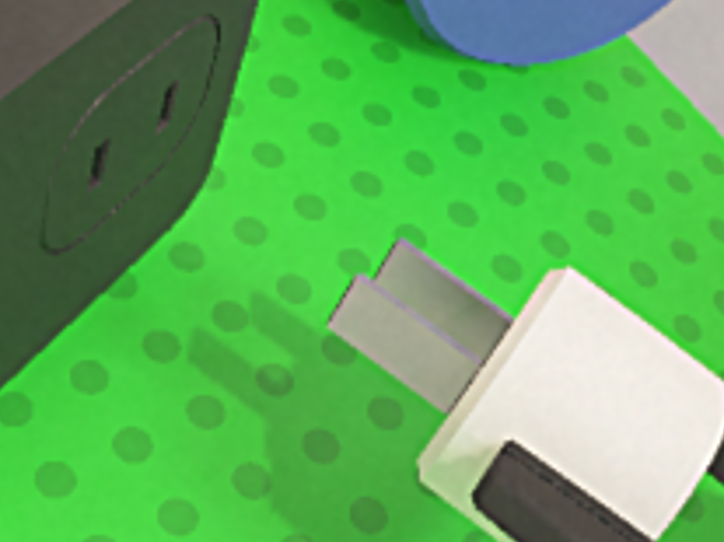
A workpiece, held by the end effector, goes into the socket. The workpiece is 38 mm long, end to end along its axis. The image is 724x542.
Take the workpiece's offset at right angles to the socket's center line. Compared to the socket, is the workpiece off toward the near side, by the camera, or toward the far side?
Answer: Toward the near side, 2.3 mm.
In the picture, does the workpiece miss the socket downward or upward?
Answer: It misses upward in the picture.
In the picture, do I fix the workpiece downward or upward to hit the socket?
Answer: Fix it downward in the picture.
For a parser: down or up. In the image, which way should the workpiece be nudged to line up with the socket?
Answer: down
